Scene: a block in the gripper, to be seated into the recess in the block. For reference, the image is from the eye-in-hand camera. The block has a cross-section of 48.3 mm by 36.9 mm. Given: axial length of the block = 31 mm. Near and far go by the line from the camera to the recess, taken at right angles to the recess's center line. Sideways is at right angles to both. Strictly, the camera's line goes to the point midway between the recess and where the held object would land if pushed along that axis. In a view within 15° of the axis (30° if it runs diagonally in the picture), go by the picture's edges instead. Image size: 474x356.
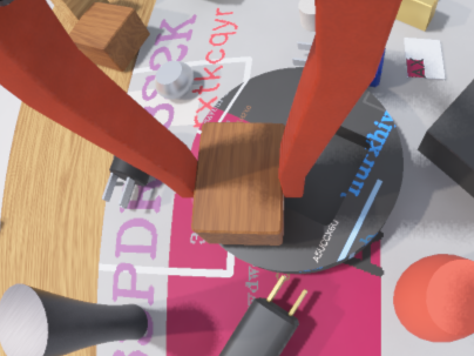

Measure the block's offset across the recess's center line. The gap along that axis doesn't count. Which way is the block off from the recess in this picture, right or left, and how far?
Left, 37.9 mm
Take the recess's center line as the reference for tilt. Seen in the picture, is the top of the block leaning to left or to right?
right
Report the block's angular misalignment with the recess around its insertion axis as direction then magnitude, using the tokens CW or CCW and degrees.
CCW 27
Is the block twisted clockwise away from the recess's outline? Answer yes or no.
No
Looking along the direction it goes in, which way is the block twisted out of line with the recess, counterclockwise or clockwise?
It's twisted 27° counterclockwise out of line.
